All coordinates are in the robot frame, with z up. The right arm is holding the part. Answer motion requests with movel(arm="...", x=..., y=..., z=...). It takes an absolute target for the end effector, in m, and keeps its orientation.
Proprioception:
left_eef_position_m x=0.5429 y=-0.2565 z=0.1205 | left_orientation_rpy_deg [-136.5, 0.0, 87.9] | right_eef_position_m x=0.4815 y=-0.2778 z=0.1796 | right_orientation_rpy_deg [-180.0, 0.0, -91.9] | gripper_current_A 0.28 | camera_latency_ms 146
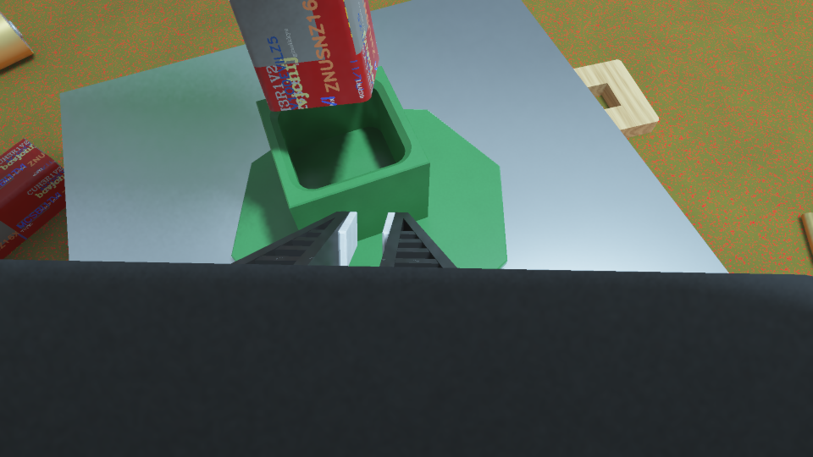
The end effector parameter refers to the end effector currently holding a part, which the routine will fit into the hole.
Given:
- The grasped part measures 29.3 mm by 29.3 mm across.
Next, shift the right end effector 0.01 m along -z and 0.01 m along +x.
movel(arm="right", x=0.4915, y=-0.2778, z=0.1696)
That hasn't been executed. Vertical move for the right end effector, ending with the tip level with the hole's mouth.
movel(arm="right", x=0.4815, y=-0.2778, z=0.1653)
